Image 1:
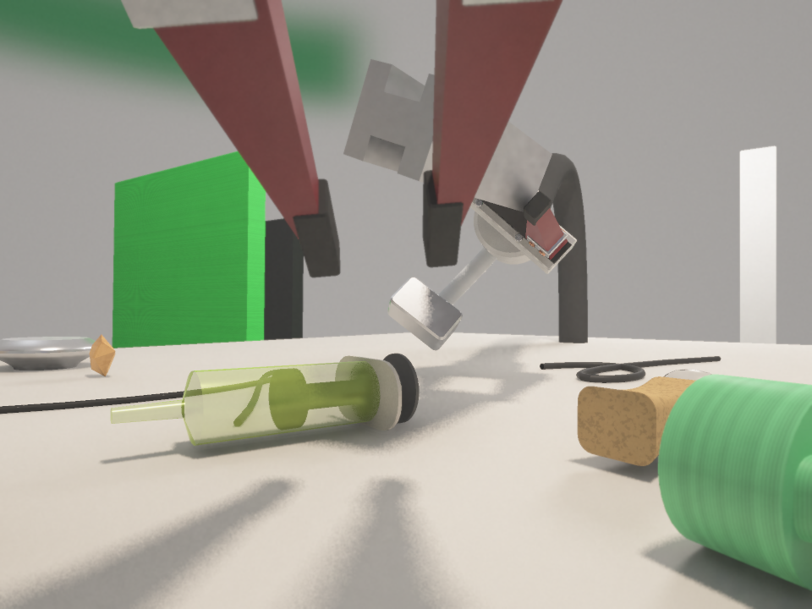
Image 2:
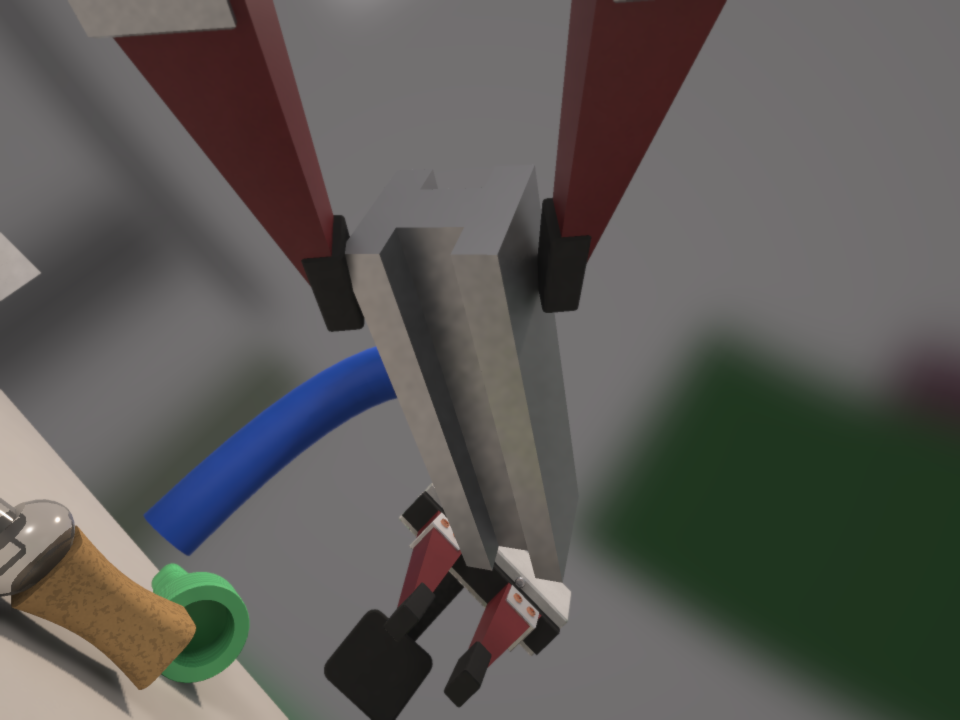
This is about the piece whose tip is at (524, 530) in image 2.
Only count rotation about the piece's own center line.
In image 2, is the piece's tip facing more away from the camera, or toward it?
Away
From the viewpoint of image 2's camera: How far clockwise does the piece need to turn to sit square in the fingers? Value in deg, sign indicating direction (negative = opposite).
-21
